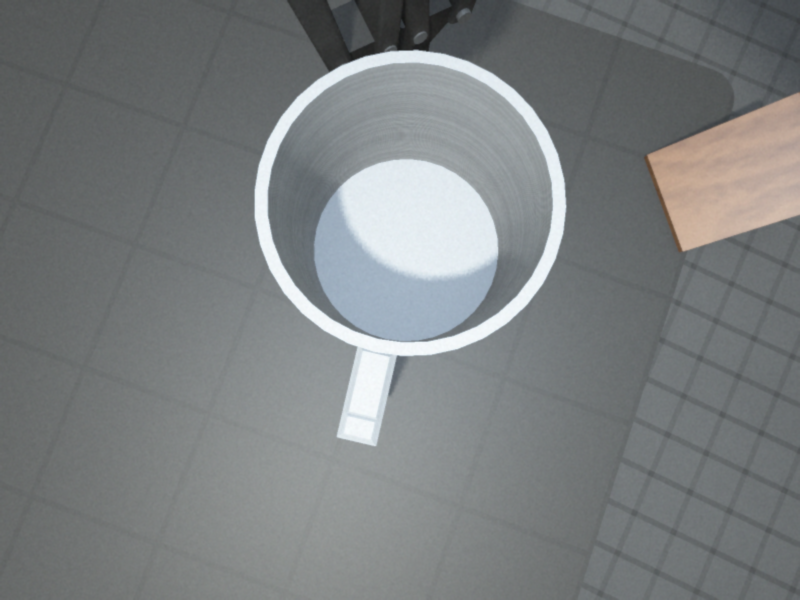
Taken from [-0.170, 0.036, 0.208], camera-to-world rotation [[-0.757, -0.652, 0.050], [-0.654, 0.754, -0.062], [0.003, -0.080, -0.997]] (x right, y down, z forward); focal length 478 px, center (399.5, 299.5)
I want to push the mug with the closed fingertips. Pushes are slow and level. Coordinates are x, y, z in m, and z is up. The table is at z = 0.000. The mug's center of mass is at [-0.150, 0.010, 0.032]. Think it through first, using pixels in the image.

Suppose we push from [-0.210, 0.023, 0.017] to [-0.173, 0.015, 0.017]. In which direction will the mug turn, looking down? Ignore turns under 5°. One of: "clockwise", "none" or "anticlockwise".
Center of mass: [403, 249]
Path: [496, 380] to [437, 303]
Looking along the push, its line passes 0.001 m left of the center of mass.
That leaves almost no lever to turn it.
Answer: none
